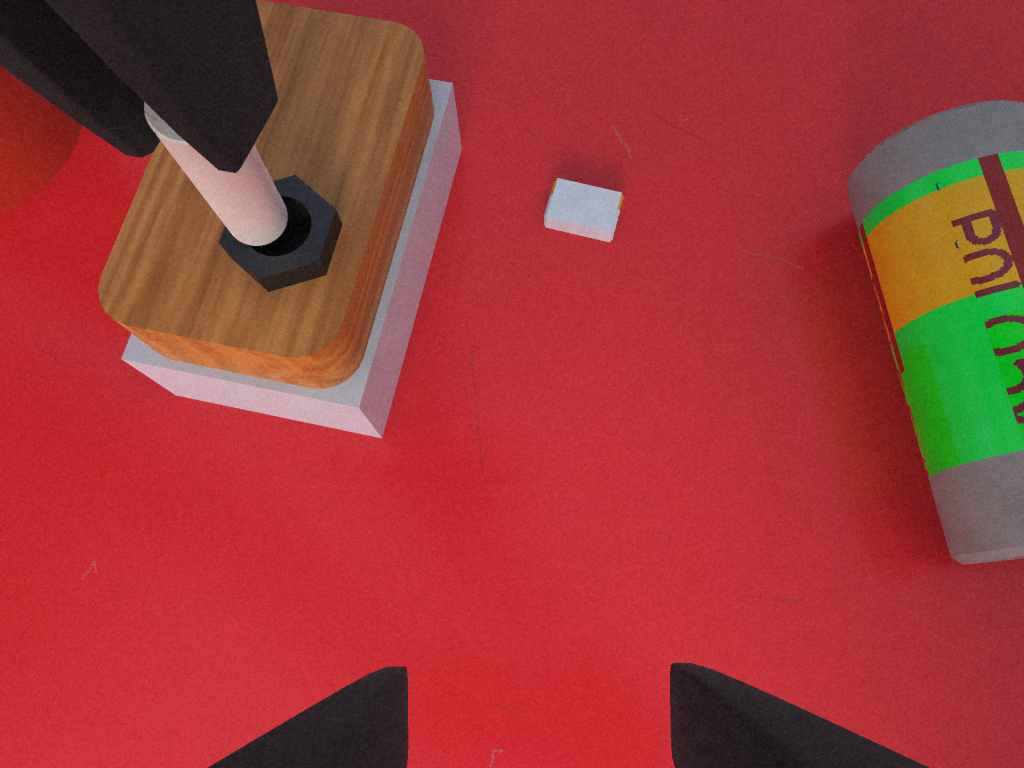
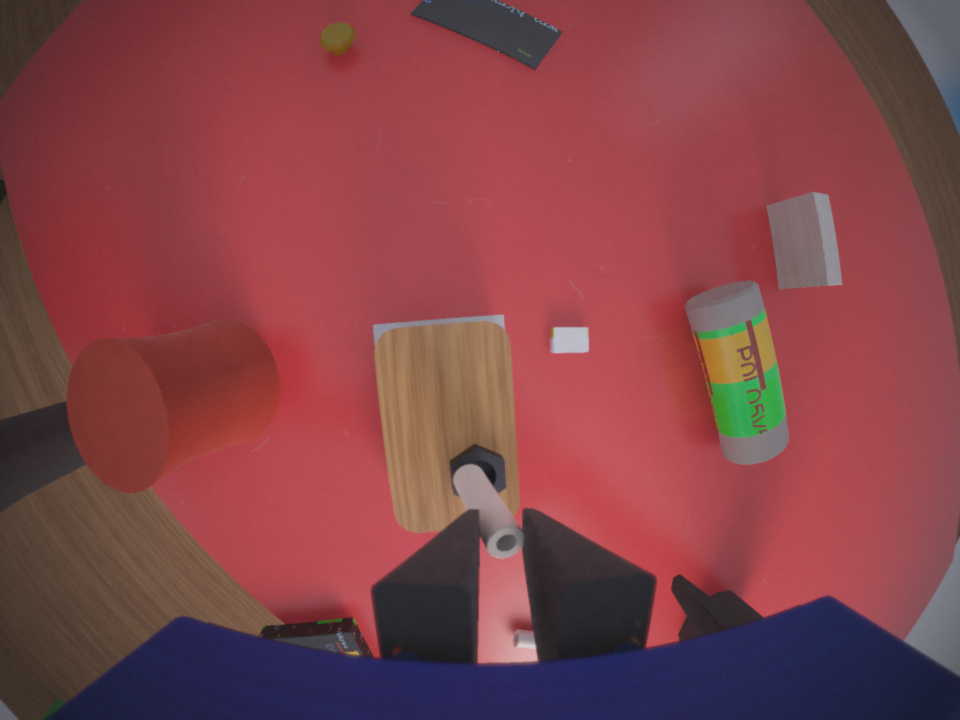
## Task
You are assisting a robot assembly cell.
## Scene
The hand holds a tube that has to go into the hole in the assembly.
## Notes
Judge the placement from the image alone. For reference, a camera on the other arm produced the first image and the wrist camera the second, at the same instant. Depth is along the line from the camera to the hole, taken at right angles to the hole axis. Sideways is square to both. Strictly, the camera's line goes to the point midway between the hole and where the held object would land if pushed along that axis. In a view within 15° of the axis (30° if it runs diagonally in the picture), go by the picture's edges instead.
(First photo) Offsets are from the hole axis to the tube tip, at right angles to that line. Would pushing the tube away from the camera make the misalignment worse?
Yes
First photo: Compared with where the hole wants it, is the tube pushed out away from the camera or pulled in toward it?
Pushed out
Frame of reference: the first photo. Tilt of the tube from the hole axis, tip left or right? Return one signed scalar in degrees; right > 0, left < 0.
-1
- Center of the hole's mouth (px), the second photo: (478, 477)
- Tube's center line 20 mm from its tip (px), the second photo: (482, 501)
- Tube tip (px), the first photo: (257, 217)
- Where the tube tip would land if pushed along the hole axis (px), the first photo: (259, 220)
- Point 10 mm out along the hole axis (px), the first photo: (262, 201)
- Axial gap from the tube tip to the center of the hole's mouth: 1.4 mm
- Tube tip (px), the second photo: (468, 478)
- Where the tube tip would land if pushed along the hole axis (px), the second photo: (468, 477)
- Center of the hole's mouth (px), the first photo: (277, 225)
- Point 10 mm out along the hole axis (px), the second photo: (482, 485)
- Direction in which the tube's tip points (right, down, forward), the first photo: [-0.09, 0.17, 0.98]
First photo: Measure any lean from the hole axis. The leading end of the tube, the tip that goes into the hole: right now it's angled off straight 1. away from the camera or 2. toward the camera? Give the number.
1
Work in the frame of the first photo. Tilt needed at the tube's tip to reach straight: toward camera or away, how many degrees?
Toward, 11°
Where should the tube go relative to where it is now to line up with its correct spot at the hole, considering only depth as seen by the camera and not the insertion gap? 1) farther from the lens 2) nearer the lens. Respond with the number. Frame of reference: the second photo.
1
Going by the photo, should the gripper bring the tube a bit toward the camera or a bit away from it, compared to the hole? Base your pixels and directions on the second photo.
A bit away from the camera, 1.4 mm.
